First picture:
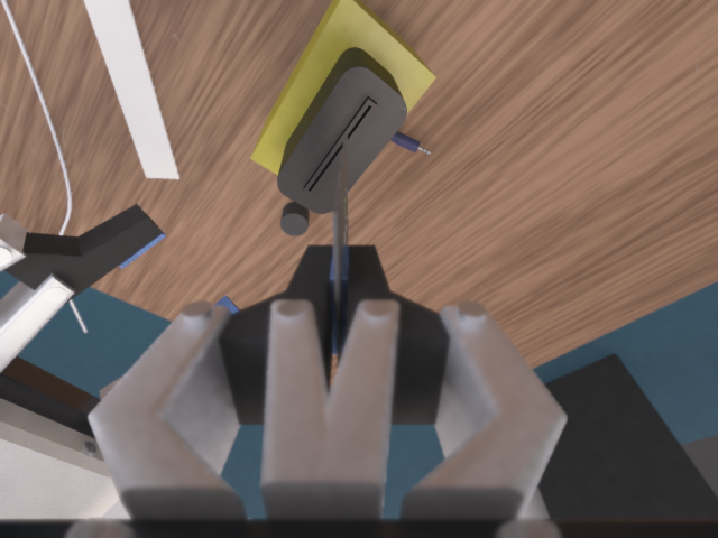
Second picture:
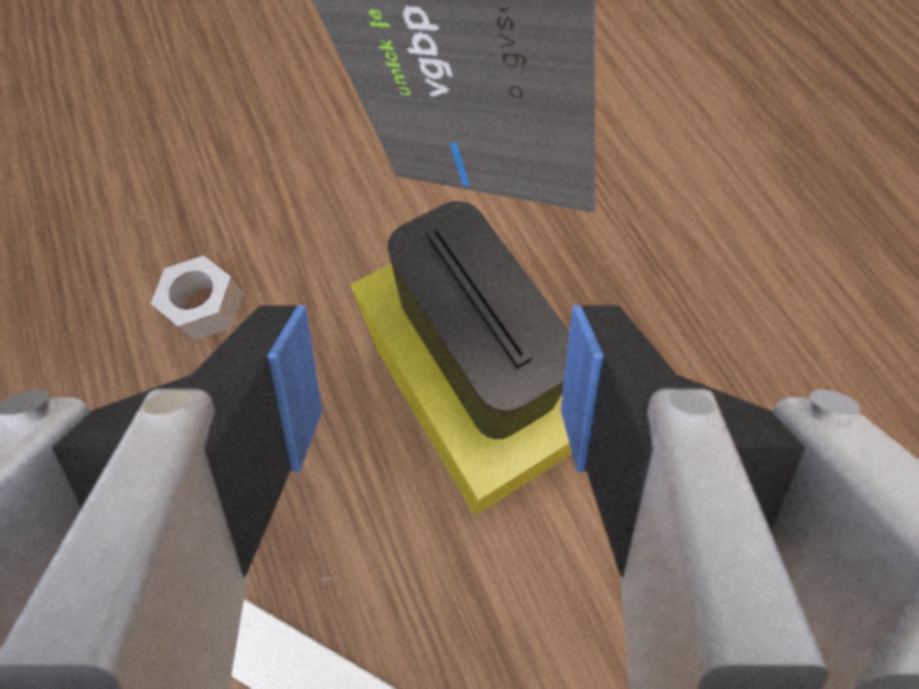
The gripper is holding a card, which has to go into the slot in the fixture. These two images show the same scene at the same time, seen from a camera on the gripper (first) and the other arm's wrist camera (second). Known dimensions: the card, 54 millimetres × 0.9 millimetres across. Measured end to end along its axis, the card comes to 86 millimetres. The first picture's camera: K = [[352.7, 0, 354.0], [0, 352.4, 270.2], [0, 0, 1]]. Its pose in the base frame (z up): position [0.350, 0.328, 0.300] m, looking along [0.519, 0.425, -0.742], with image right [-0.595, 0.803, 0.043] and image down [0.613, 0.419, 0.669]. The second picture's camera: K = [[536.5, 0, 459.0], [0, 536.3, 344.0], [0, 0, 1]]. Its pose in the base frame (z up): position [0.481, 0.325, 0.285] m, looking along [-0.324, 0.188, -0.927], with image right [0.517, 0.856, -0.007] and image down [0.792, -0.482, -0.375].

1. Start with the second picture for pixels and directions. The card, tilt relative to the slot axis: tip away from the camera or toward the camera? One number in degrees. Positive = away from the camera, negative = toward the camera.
-2

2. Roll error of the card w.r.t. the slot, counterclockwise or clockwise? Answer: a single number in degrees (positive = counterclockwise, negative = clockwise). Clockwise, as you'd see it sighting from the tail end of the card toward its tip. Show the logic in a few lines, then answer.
Across its tip, its midline runs from (402, 176) to (588, 211)
Matched to the slot, that would run from (440, 136) to (547, 259)
So it's rolled about 36° counterclockwise
=> 36

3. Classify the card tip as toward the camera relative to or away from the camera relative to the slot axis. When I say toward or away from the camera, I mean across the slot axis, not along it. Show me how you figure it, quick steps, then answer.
The second picture: tip at (489, 192), slot at (476, 289)
The first picture: tip at (346, 201), slot at (337, 151)
Let g be the gap along the axis, d the offset away from the second picture's camera, and s the offset to the right in the second picture
s ≈ 2.1 mm
In the second picture it looks 24.6 mm out along the axis: 0.47 g + 0.88 d - 0.01 s = 24.6
In the first picture it looks 19.6 mm out along the axis: 0.4 g - 0.31 d + 0.87 s = 19.6
Solving: g = 46.8 mm, d = 3.0 mm
=> away

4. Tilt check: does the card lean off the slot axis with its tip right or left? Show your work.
Tip at (489, 192)
30 mm back along its center line: (463, 95)
If it were straight, that would be at (495, 97)
The difference has a component of 32.4 px left
At about 4.94 px/mm, that's 32.4 / 4.94 = 6.6 mm
Its tail end leans asin(6.6 / 30) = 13° that way, so its tip points right
=> right

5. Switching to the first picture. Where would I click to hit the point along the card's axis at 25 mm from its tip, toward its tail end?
(345, 224)

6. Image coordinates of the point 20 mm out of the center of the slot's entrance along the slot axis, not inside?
(337, 169)

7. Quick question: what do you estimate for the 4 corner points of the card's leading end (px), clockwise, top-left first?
(344, 136), (347, 136), (348, 257), (346, 257)

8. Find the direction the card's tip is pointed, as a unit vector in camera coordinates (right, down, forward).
[0.00, -0.49, 0.87]

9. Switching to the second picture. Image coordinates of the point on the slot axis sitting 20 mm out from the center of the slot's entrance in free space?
(477, 258)

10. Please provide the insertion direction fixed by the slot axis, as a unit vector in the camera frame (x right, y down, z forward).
[0.01, 0.37, 0.93]

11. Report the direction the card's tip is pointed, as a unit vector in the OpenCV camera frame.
[0.22, 0.41, 0.89]

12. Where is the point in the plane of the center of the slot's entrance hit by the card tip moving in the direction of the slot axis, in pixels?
(482, 282)

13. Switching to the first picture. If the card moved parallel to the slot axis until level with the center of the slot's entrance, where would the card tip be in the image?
(344, 153)

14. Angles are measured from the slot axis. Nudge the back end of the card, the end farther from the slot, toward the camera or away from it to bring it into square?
Away from it

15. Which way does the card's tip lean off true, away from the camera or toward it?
Away

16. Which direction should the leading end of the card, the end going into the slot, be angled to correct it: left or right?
left

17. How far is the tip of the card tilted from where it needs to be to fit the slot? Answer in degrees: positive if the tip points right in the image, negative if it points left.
+2°
